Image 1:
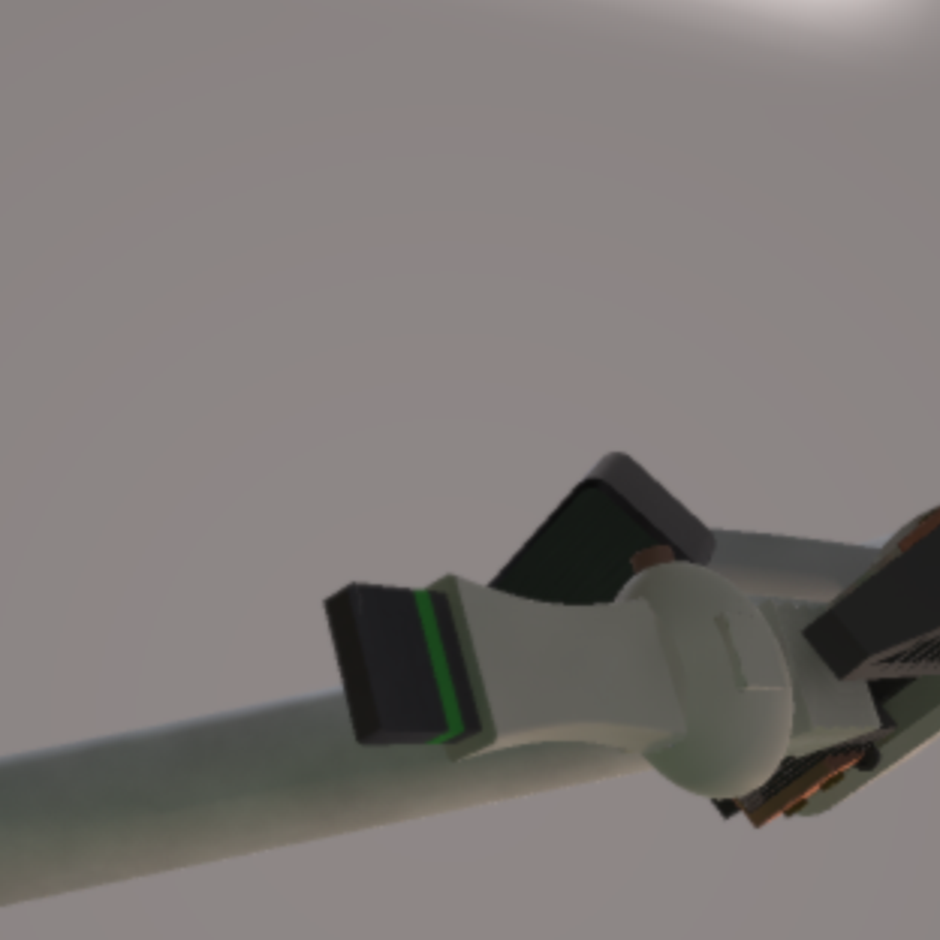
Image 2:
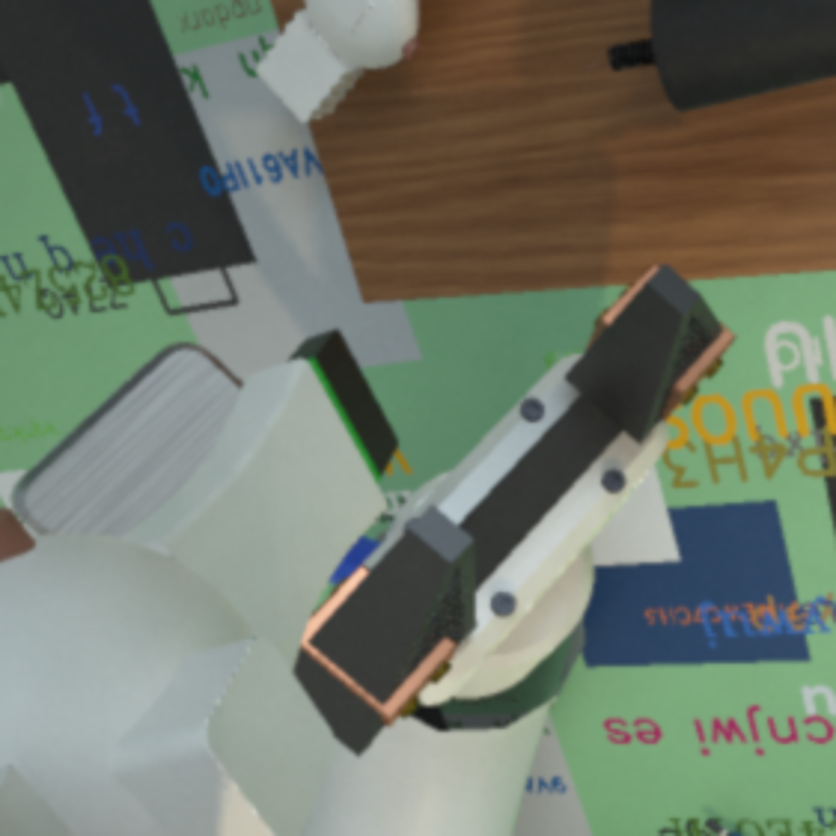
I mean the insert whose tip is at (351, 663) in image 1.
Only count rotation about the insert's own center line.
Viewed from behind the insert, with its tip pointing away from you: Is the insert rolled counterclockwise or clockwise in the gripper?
counterclockwise
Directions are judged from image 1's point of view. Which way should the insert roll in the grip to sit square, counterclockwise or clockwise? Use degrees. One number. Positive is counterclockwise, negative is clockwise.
17
